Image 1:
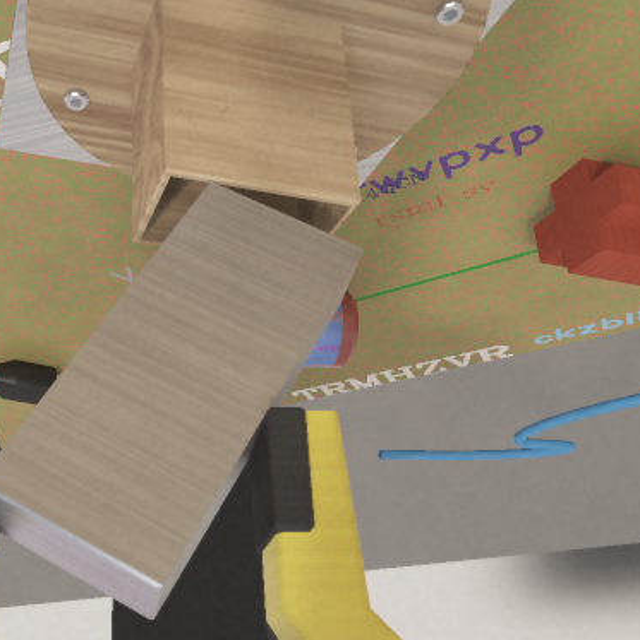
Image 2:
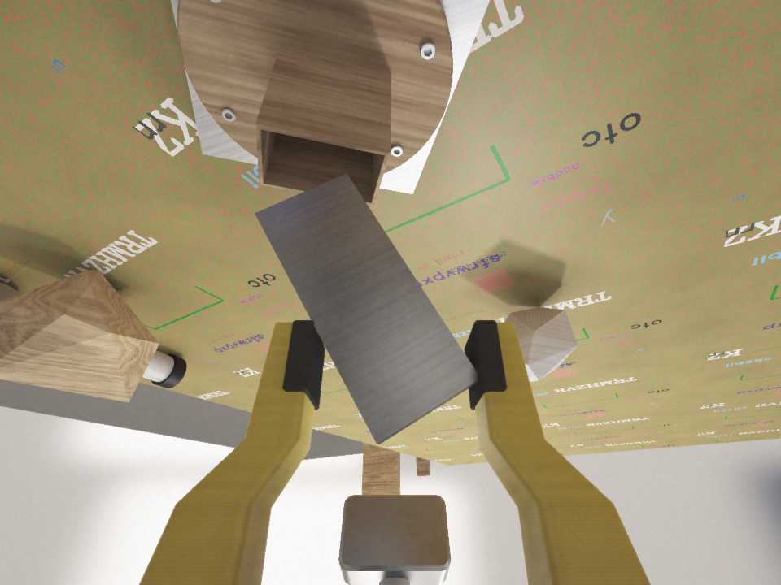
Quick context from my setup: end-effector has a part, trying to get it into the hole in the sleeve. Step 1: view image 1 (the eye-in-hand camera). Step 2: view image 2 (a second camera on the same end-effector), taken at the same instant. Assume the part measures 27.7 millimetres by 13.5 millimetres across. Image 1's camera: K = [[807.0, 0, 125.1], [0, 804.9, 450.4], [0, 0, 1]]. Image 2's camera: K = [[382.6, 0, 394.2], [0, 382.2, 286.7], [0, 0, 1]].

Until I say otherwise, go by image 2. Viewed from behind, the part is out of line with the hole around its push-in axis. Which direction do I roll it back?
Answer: Clockwise
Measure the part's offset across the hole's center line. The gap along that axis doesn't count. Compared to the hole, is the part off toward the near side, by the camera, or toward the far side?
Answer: Toward the far side, 7 mm.
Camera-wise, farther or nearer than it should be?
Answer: Farther
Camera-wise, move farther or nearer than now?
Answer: Nearer
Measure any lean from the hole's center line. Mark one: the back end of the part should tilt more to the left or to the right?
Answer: left
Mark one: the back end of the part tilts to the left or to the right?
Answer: right
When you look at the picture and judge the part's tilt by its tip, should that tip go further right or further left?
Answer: The tip should go further right.
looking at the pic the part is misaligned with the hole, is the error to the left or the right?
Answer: to the left
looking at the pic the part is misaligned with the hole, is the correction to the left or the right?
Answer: to the right
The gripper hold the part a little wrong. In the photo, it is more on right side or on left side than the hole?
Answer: Left side
